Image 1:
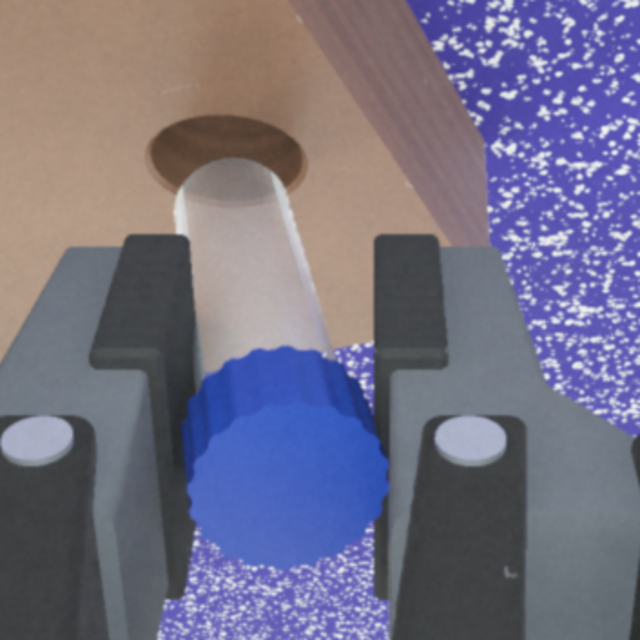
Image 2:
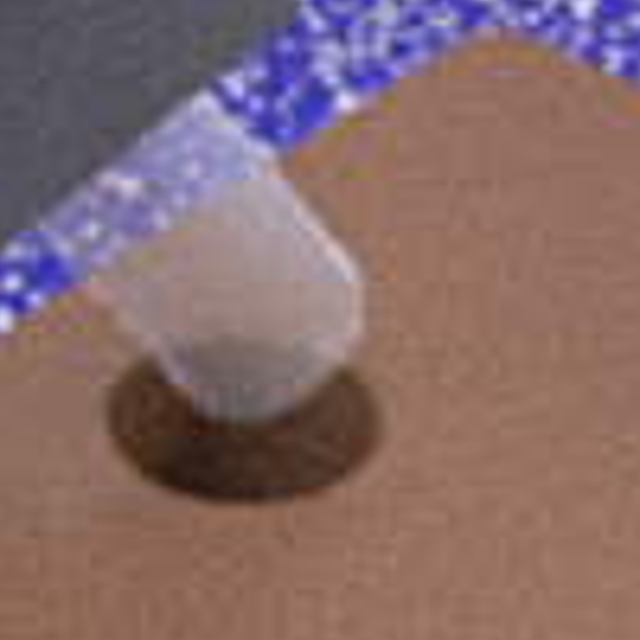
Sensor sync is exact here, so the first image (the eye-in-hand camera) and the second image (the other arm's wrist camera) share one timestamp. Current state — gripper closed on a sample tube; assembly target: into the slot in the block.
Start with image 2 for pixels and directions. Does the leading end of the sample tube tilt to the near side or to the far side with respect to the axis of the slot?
far side

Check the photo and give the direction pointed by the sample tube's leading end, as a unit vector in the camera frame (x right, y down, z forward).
[0.56, 0.54, 0.63]

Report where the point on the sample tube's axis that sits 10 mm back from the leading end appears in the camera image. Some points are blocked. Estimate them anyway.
[188, 236]

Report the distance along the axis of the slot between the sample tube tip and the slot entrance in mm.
4 mm

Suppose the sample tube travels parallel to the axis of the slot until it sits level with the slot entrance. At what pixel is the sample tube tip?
[283, 396]

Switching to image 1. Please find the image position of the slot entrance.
[226, 163]

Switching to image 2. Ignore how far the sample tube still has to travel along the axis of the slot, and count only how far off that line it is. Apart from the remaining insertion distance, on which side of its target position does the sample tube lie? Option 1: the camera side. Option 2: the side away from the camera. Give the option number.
2

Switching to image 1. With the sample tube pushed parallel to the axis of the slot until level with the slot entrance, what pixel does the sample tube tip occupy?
[233, 177]

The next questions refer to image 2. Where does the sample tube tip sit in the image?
[284, 345]

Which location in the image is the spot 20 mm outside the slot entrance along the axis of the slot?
[246, 124]

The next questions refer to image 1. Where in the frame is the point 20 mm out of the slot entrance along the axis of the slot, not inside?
[215, 332]

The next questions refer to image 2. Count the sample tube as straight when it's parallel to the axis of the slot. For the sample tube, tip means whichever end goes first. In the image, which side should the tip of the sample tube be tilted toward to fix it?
Left

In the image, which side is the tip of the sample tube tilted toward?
Right

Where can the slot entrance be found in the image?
[246, 413]

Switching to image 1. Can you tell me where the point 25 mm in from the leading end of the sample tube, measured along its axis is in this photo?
[255, 322]

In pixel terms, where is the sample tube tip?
[231, 207]
